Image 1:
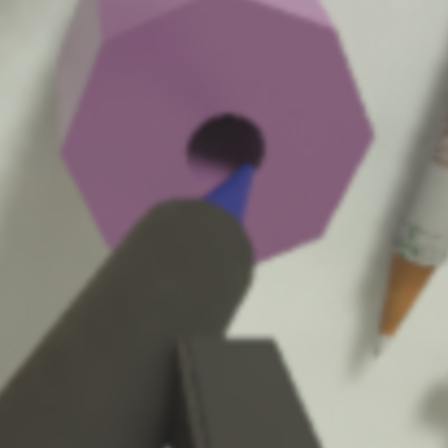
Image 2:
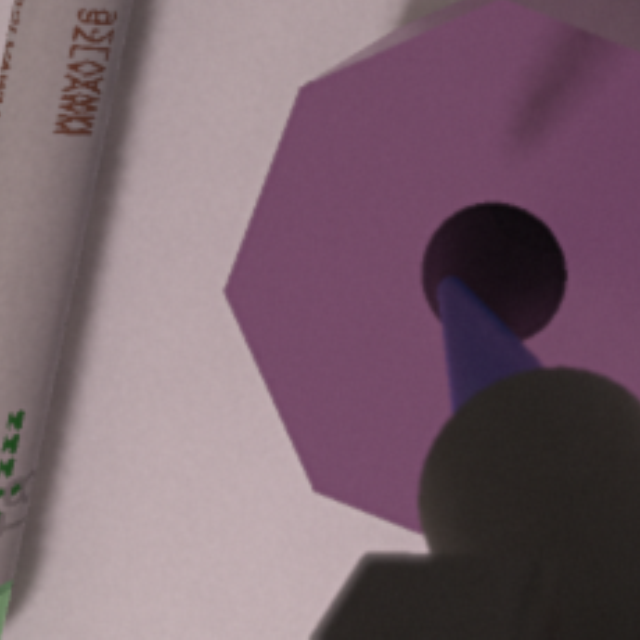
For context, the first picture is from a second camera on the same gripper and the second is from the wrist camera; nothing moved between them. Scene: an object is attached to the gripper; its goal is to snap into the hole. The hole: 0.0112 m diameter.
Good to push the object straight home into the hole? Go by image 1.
No. Tilt the object's rear end 16 degrees to the right and 13 degrees away from the viewer, pivoting on its leading end. Shift the object 2.0 mm to the left and 1.0 mm toward the viewer. Then push it straight in.
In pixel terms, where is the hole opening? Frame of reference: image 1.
(225, 151)
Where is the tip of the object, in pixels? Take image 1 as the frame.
(247, 171)
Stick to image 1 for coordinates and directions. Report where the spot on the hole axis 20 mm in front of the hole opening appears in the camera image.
(244, 215)
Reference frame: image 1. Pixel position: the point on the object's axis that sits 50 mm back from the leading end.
(155, 313)
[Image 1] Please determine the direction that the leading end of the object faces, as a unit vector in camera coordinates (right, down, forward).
[0.32, -0.42, 0.85]
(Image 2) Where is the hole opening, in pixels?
(494, 274)
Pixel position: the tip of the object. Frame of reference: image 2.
(451, 289)
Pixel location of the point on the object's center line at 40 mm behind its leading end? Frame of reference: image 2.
(565, 530)
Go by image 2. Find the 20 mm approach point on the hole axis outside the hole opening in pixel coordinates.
(449, 341)
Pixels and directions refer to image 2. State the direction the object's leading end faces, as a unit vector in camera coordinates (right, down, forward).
[-0.27, -0.18, 0.95]
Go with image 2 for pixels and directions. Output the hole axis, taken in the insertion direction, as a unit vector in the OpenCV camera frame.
[0.05, -0.06, 1.00]
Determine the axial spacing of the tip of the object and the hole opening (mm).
6.3 mm
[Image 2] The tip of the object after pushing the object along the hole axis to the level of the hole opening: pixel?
(465, 270)
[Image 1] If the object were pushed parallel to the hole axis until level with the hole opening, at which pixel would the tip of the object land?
(241, 152)
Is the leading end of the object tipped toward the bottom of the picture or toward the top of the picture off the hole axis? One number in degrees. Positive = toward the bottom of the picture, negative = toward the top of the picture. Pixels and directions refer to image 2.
-7
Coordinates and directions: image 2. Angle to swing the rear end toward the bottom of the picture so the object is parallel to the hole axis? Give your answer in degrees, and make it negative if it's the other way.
-7
